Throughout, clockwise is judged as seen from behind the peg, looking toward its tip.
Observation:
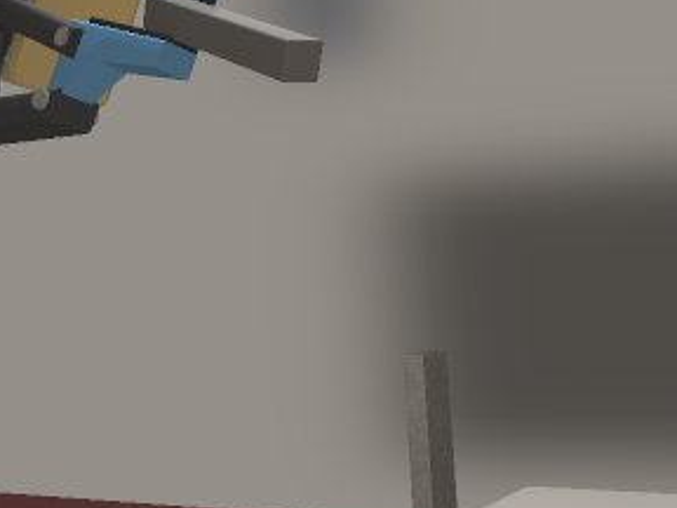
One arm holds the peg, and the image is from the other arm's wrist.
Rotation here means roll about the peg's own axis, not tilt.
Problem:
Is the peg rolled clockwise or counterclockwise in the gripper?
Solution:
Clockwise
